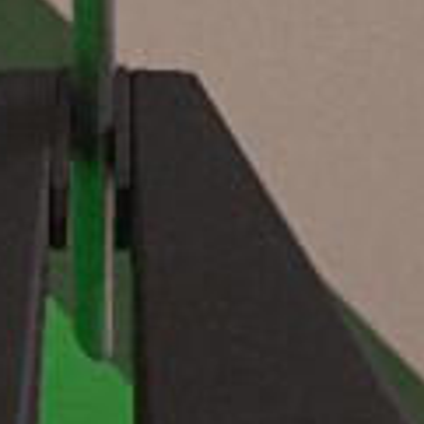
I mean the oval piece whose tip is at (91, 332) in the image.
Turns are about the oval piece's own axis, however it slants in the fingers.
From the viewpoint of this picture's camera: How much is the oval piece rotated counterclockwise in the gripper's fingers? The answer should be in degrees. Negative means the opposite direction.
15.2

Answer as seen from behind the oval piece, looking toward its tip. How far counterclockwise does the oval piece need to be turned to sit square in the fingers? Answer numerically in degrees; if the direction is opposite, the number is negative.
-15.2

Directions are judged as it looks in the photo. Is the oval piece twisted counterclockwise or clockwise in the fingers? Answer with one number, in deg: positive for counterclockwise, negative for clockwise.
15.2
